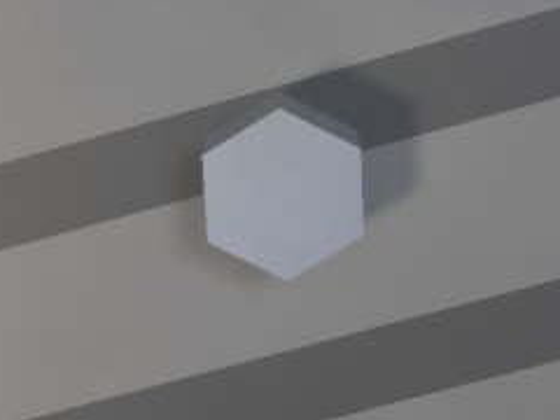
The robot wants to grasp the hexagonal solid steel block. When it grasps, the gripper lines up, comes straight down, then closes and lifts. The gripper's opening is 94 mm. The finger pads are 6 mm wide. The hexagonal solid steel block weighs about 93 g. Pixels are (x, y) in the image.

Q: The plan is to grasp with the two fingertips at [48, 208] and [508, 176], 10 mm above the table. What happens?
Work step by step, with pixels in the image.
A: Way in: clear.
The fingers overlap it by 4 mm from their tips.
Width at the pads: 30 mm
Once gripped, the pads press on it head-on.
Weight: about 93 g
Center of mass: [283, 185], 1 mm horizontally from the middle of where it's gripped
The pads can hold that.
Answer: It's held firmly, and lifts cleanly.
